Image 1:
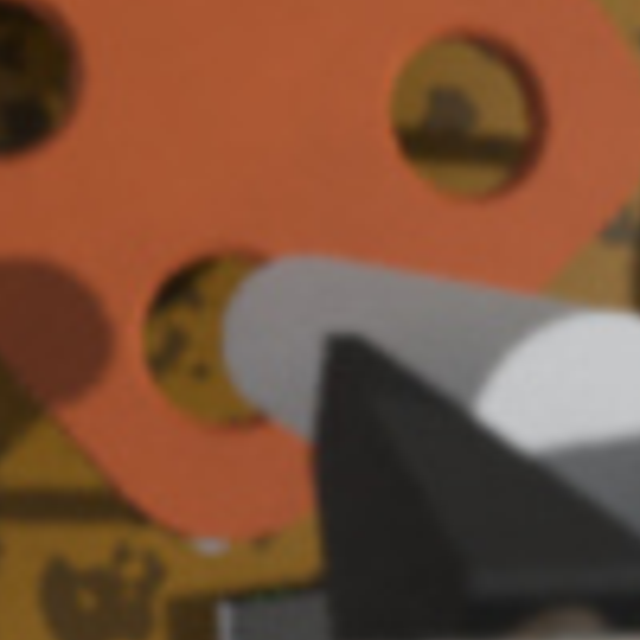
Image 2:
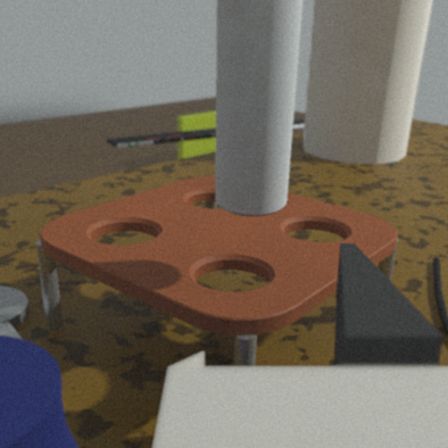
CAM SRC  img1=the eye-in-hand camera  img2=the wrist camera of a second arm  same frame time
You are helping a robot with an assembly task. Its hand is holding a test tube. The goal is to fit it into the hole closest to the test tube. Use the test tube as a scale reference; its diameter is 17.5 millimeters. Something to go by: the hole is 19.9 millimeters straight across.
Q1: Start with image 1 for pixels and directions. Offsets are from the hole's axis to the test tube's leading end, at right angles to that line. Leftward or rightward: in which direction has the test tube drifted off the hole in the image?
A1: Rightward

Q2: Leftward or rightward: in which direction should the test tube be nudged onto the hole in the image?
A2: Leftward

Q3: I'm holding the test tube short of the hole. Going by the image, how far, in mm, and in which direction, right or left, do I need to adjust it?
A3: 4.1 mm, left

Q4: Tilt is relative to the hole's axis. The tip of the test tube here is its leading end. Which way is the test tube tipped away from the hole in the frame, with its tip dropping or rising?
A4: rising
